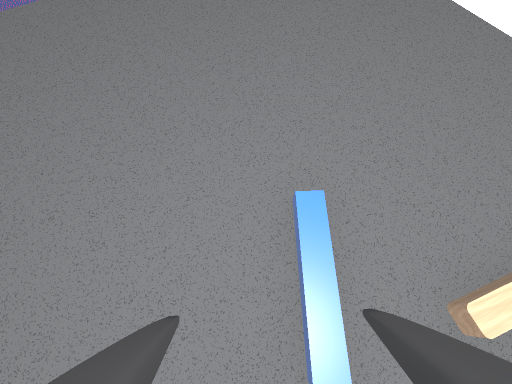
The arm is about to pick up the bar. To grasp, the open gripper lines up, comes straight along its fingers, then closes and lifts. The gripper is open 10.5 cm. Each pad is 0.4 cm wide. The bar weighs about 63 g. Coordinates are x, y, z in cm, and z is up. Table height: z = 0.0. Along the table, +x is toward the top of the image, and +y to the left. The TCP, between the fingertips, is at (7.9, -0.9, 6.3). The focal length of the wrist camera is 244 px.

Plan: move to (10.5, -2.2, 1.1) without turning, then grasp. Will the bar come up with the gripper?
Yes

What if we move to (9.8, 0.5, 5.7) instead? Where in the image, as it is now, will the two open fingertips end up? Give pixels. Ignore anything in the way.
(163, 283) and (330, 277)

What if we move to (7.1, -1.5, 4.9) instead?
(193, 330) and (364, 324)

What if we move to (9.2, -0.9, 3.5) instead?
(193, 294) and (342, 289)
